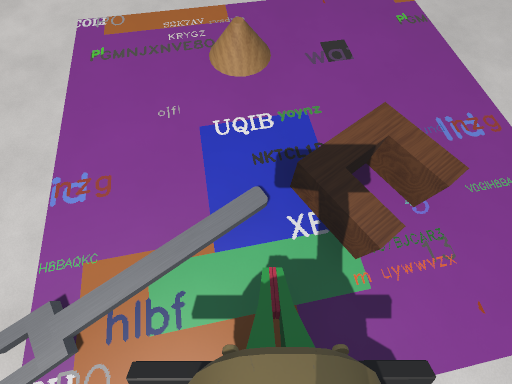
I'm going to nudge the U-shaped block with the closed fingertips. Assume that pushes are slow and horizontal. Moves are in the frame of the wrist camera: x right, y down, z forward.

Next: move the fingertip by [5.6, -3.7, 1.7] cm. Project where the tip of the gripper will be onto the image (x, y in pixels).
[363, 200]

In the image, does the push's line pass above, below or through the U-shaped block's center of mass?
Below it

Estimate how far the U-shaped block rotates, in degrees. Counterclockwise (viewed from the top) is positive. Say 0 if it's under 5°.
14
